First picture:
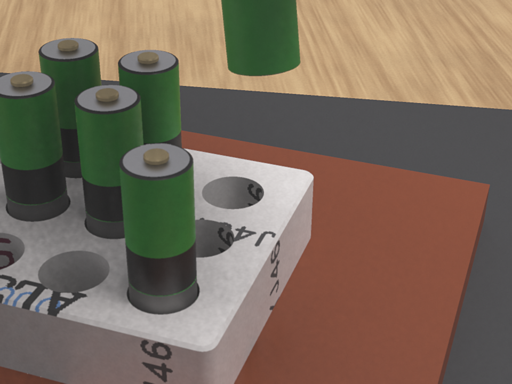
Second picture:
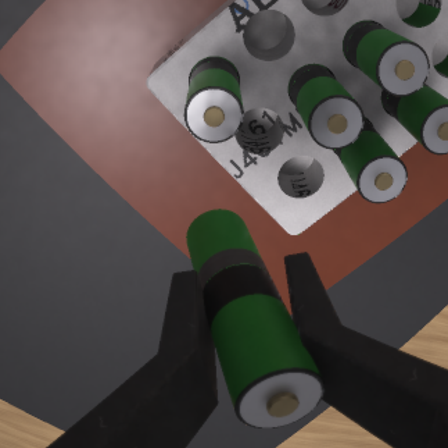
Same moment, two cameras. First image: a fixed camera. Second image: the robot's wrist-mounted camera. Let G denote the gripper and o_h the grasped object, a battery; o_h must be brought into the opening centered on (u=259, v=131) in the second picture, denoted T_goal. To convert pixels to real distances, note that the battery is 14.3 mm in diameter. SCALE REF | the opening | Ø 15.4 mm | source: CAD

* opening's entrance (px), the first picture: (200, 238)
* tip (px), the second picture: (216, 235)
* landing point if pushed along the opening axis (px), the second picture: (215, 156)
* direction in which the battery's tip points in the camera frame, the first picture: [0.09, 0.91, 0.40]
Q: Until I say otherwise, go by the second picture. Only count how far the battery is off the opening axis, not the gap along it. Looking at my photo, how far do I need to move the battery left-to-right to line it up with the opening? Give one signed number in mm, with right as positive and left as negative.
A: +14.6 mm
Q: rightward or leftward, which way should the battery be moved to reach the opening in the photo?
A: rightward
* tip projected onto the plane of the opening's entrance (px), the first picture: (261, 258)
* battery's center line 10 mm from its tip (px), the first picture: (260, 16)
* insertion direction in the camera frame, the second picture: [-0.14, -0.37, 0.92]
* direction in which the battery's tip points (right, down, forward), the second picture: [-0.31, -0.35, 0.88]
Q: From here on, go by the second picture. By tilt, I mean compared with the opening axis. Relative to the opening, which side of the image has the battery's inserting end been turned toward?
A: Left
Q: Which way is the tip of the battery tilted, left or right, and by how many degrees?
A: Left, 10 degrees
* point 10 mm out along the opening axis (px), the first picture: (199, 201)
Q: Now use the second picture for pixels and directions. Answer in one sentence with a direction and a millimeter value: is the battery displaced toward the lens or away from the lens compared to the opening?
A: It is displaced 6.4 mm away from the lens.
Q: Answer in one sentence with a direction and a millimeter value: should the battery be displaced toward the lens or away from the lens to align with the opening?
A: It should be displaced 6.4 mm toward the lens.
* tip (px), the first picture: (264, 66)
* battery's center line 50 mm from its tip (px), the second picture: (281, 401)
